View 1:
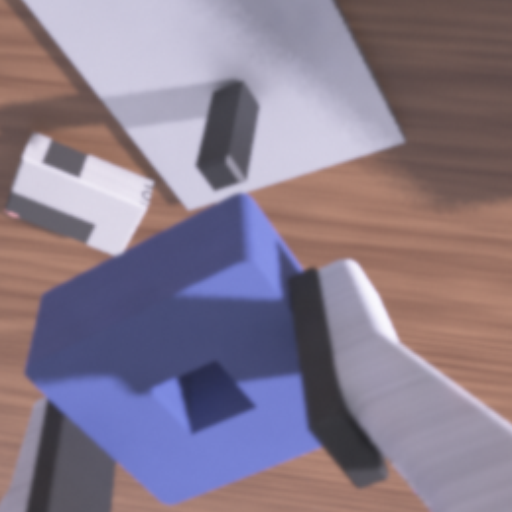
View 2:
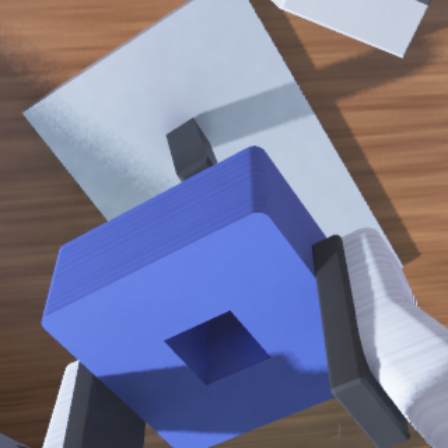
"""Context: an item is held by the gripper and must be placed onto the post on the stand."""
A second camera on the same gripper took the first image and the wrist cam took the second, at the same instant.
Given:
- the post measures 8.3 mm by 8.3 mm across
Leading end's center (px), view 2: [218, 276]
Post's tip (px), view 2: [201, 180]
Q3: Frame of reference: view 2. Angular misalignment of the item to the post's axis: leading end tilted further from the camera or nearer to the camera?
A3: Nearer
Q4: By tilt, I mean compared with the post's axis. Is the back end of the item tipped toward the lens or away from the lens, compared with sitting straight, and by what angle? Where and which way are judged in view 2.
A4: Away from the lens, 8°
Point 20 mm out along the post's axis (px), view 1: [206, 245]
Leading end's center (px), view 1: [202, 323]
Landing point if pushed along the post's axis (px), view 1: [231, 172]
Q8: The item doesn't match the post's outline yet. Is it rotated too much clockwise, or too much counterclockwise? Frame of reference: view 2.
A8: It's rotated too much counterclockwise.
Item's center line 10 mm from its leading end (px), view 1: [202, 362]
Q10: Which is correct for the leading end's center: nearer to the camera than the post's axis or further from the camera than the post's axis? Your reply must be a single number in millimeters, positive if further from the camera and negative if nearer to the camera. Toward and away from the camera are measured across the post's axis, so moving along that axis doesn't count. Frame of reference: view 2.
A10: 0.9
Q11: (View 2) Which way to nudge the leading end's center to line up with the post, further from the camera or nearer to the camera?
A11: Nearer
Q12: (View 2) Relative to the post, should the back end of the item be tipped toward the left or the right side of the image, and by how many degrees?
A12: Toward the right side, 11 degrees
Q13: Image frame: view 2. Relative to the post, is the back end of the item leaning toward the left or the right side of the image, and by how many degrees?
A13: Toward the left side, 11 degrees
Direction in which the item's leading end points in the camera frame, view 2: [0.00, -0.61, 0.79]
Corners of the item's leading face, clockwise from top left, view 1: [36, 295], [244, 187], [360, 349], [169, 430]
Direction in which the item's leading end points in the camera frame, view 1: [0.00, -0.61, 0.79]
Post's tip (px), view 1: [220, 176]
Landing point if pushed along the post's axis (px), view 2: [191, 187]
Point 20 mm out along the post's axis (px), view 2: [214, 219]
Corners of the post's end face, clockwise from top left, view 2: [182, 177], [206, 162], [220, 183], [197, 198]
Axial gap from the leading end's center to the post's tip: 40.4 mm
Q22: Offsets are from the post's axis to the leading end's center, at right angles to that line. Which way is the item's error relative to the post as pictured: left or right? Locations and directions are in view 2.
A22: Left
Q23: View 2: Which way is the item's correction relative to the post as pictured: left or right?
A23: Right
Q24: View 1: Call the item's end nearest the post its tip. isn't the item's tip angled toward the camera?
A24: no
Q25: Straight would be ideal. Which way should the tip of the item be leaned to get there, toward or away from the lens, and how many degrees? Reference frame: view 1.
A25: Toward the lens, 12°
